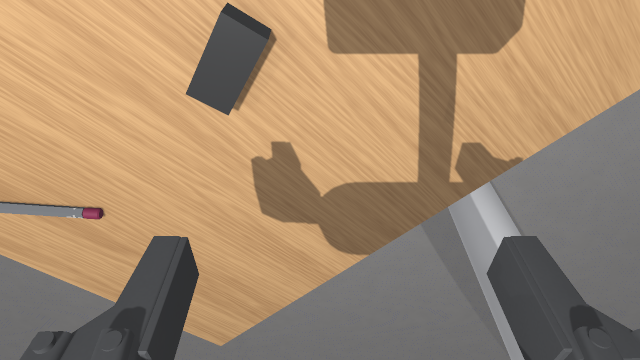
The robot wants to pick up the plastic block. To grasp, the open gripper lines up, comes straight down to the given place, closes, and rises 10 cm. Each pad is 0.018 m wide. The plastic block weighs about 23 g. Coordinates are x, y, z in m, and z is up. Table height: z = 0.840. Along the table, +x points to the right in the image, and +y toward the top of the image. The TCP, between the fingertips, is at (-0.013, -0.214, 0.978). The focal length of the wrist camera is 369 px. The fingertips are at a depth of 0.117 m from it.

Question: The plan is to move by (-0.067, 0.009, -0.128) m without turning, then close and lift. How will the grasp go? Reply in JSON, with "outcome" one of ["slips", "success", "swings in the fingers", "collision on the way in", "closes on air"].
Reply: {"outcome": "success"}

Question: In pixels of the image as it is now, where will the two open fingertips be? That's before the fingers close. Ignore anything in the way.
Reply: (129, 69) and (297, 70)

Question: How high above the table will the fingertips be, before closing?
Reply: 0.011 m

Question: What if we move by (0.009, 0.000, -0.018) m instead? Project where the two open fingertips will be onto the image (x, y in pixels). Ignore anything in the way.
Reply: (234, 215) and (501, 215)

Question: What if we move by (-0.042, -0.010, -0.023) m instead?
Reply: (104, 226) and (355, 226)
